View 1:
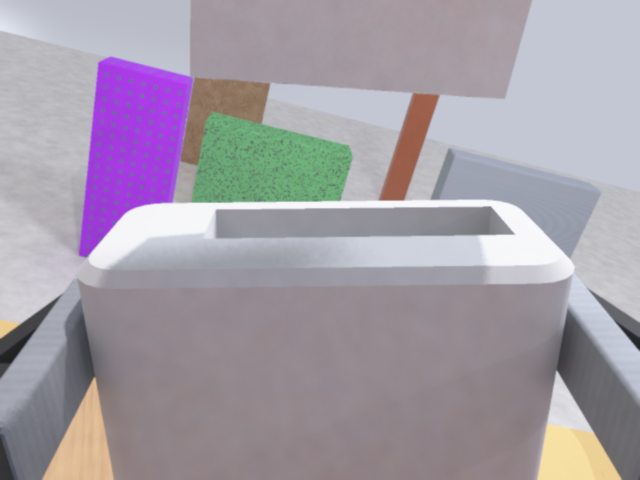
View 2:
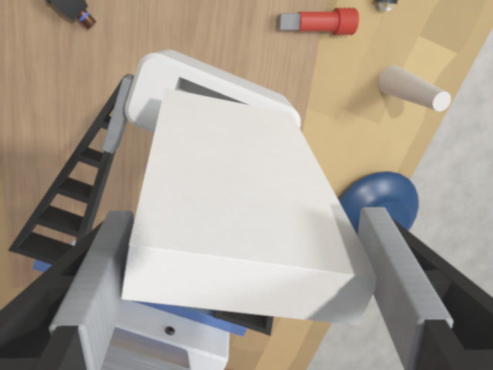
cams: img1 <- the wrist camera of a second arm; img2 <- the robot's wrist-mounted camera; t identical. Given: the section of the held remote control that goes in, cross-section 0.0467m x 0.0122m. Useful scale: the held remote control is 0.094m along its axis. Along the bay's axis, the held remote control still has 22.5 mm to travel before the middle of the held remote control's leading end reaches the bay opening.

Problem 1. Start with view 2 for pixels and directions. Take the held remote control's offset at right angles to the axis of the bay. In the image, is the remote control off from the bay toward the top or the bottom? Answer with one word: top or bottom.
top

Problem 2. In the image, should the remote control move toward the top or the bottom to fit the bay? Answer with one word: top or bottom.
bottom

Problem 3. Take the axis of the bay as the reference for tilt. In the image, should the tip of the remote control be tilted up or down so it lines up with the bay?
down

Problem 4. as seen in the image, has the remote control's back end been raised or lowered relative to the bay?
it's been lowered.
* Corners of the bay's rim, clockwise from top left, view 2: [179, 76], [287, 120], [275, 149], [168, 107]
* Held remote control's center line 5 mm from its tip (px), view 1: [352, 44]
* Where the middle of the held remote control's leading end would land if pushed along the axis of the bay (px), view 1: [345, 216]

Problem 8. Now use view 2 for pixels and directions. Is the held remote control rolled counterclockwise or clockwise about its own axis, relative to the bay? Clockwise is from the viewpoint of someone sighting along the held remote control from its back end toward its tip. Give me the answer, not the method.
Counterclockwise
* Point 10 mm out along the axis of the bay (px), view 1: [357, 161]
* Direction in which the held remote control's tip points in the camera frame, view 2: [-0.09, -0.47, 0.88]
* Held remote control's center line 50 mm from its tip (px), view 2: [236, 179]
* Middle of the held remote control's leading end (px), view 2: [226, 116]
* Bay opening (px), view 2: [228, 114]
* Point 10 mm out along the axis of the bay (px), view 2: [228, 118]
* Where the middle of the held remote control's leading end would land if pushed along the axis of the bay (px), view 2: [227, 107]

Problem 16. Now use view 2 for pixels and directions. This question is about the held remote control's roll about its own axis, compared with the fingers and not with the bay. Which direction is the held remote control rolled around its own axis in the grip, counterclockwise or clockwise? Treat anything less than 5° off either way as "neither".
Clockwise
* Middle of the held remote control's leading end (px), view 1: [347, 77]
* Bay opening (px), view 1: [356, 221]

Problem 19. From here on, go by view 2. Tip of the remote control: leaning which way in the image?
Left

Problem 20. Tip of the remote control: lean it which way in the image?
Right
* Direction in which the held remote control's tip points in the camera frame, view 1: [-0.12, 0.86, 0.49]

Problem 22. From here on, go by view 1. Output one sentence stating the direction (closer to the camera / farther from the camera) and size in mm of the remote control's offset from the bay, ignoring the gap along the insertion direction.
The remote control is 2.3 mm farther from the camera.

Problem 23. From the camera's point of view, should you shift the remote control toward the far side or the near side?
The near side
